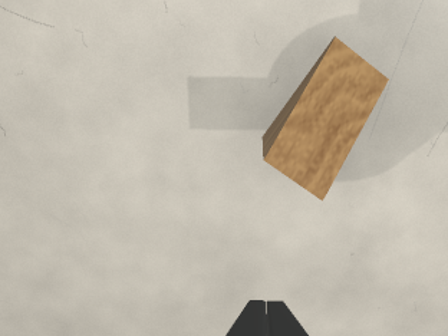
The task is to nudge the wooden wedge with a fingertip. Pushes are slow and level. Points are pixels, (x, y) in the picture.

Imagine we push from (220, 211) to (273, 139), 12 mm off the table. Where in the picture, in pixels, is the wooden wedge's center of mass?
(315, 128)

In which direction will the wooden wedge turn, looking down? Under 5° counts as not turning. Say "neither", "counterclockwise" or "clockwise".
clockwise
